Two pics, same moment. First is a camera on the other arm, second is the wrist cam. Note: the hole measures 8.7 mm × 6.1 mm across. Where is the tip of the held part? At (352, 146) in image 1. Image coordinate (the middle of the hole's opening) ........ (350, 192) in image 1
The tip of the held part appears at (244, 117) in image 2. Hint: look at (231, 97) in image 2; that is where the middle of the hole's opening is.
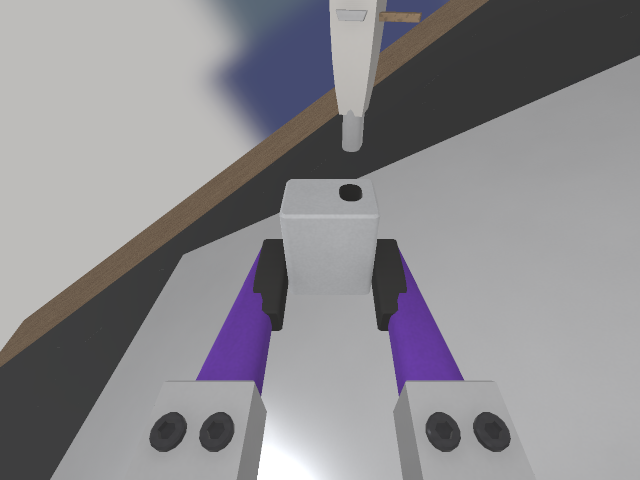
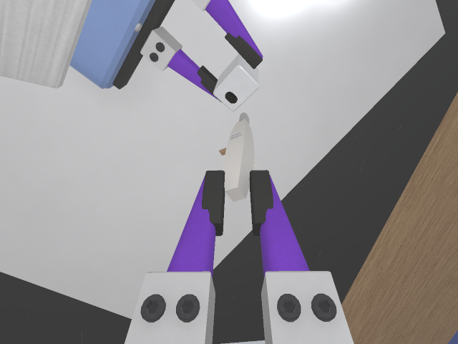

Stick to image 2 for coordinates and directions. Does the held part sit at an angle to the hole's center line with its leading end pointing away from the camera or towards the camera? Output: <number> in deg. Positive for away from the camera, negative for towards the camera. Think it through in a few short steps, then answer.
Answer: Leading end at (244, 117)
50 mm back along its center line: (238, 169)
If it were straight, that would be at (240, 171)
The difference has a component of 1.3 px towards the camera
At about 1.59 px/mm, that's 1.3 / 1.59 = 0.8 mm
Its back end leans asin(0.8 / 50) = 1° that way, so its leading end points away from the camera
Answer: 1

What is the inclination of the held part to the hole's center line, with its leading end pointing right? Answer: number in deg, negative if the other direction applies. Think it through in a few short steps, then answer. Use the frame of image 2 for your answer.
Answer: Leading end at (244, 117)
50 mm back along its center line: (238, 169)
If it were straight, that would be at (240, 171)
The difference has a component of 2.1 px left
At about 2.17 px/mm, that's 2.1 / 2.17 = 1.0 mm
Its back end leans asin(1.0 / 50) = 1° that way, so its leading end points right
Answer: 1

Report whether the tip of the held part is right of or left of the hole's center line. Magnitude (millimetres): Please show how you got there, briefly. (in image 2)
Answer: Leading end at (244, 117), hole at (231, 97)
Gap along the axis ≈ 7.0 mm
Pushed straight in, it lands at (245, 112)
Its miss has a component of 15.8 px right
Scale that way ≈ 1.54 px/mm
Offset = 15.8 / 1.54 = 10.3 mm
Answer: Right, 10.3 mm

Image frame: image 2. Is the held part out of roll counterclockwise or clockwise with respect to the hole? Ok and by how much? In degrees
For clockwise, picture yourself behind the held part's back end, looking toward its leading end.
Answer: Clockwise, 18°

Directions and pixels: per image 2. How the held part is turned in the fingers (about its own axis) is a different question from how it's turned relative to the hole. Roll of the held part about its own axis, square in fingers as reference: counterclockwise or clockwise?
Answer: Counterclockwise

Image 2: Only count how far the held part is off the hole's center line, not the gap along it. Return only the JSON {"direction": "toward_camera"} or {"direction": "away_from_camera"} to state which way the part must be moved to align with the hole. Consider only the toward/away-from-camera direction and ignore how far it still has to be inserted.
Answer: {"direction": "toward_camera"}
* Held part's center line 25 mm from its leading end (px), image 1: (357, 42)
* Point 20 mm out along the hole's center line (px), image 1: (354, 114)
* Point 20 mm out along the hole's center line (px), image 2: (228, 112)
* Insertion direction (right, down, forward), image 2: [0.07, -0.67, 0.74]
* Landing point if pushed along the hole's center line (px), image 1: (351, 168)
